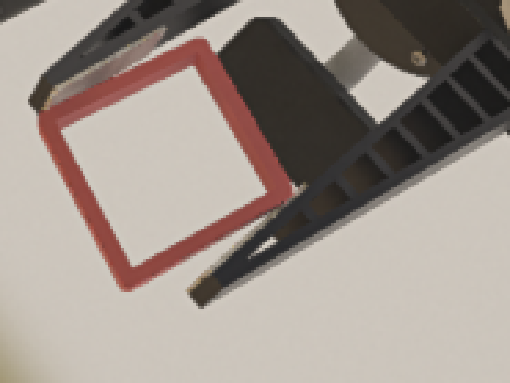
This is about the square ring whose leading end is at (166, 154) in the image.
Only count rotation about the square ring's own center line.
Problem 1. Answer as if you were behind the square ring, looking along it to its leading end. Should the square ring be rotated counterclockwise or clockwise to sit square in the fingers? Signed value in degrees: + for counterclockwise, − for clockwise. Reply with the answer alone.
-12
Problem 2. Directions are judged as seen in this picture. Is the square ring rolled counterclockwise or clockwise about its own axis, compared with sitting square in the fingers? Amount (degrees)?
12 degrees clockwise
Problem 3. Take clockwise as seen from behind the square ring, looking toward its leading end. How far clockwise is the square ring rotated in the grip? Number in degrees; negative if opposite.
-12
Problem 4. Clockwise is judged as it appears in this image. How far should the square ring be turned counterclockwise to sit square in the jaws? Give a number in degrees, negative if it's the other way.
12
